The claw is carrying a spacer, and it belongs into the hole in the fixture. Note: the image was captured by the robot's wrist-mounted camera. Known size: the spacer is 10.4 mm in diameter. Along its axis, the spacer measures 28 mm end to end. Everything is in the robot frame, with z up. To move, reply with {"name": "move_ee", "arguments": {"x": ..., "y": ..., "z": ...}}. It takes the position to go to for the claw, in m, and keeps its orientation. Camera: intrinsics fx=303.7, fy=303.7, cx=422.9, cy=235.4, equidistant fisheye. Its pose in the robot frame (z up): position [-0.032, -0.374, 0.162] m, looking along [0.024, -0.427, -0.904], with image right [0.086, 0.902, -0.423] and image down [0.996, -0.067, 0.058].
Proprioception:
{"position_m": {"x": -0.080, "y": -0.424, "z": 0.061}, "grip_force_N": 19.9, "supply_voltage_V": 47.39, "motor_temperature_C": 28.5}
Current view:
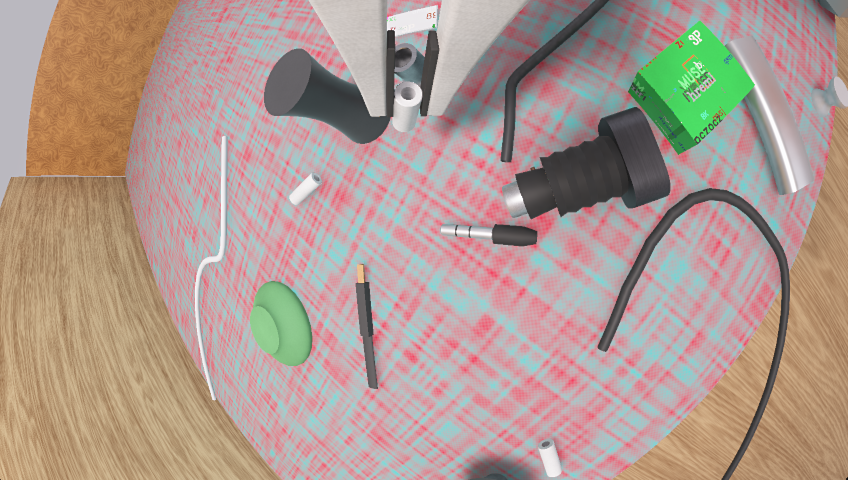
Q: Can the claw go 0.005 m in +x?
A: {"name": "move_ee", "arguments": {"x": -0.075, "y": -0.424, "z": 0.061}}
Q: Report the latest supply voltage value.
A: 47.39 V
